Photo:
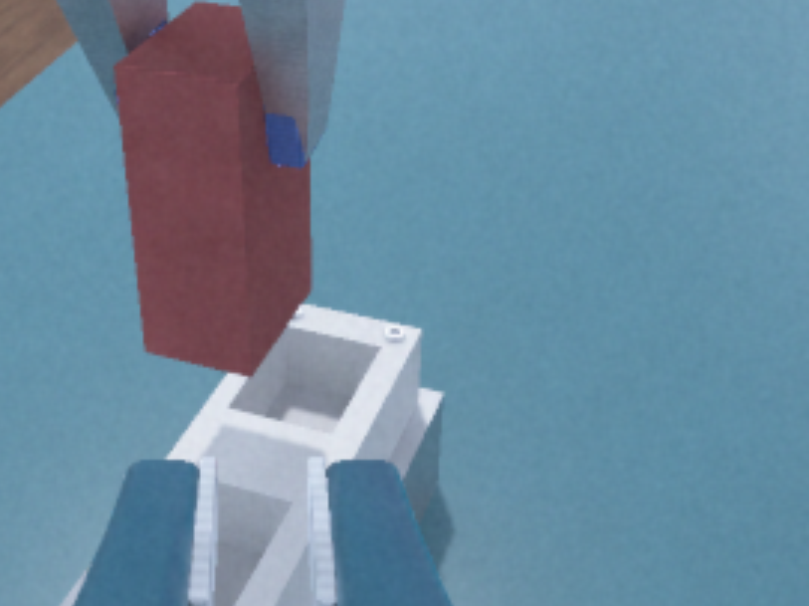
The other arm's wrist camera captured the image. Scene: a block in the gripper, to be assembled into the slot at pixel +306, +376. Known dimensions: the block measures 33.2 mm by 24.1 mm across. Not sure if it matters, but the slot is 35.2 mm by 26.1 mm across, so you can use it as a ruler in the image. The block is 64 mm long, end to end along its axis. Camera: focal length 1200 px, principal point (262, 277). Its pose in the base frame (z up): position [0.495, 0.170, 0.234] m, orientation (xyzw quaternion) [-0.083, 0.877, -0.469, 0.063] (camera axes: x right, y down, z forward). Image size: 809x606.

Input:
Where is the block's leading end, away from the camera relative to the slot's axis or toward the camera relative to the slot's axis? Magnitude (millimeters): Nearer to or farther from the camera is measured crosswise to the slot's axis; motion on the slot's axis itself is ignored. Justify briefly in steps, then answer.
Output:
Tip at (231, 321), slot at (306, 376)
Gap along the axis ≈ 29.7 mm
Pushed straight in, it lands at (237, 428)
Its miss has a component of 49.1 px toward the camera
Scale that way ≈ 2.73 px/mm
Offset = 49.1 / 2.73 = 18.0 mm
=> toward, 18.0 mm

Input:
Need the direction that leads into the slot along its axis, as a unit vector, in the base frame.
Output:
[0.00, 0.00, -1.00]

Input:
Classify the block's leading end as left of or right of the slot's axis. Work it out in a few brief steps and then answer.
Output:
Tip at (231, 321), slot at (306, 376)
Gap along the axis ≈ 29.7 mm
Pushed straight in, it lands at (237, 428)
Its miss has a component of 71.2 px left
Scale that way ≈ 4.27 px/mm
Offset = 71.2 / 4.27 = 16.7 mm
=> left

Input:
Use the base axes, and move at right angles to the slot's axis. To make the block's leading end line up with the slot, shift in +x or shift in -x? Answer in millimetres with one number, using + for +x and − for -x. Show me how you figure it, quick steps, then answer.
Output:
Move right ≈ 16.7 mm, along [-0.98, -0.22, 0.00]
Move away from the camera ≈ 18.0 mm, along [0.22, -0.98, 0.00]
x: 16.7 × -0.98 + 18.0 × 0.22 = -12.4 mm
=> -12.4

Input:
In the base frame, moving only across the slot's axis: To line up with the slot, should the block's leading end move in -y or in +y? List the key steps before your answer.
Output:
Move right ≈ 16.7 mm, along [-0.98, -0.22, 0.00]
Move away from the camera ≈ 18.0 mm, along [0.22, -0.98, 0.00]
y: 16.7 × -0.22 + 18.0 × -0.98 = -21.3 mm
=> -y

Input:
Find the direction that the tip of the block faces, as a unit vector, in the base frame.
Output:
[0.00, 0.00, -1.00]

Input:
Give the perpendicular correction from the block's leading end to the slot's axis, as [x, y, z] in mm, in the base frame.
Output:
[-12.3, -21.2, 0.0]

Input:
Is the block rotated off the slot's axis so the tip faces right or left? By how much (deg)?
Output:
0 deg

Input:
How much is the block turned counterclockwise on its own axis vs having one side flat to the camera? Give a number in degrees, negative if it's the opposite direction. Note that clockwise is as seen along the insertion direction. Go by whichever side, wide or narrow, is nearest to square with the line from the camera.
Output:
-26
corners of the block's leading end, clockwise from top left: (214, 272), (309, 292), (250, 377), (147, 352)
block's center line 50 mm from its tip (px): (218, 109)
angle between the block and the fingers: 11 deg
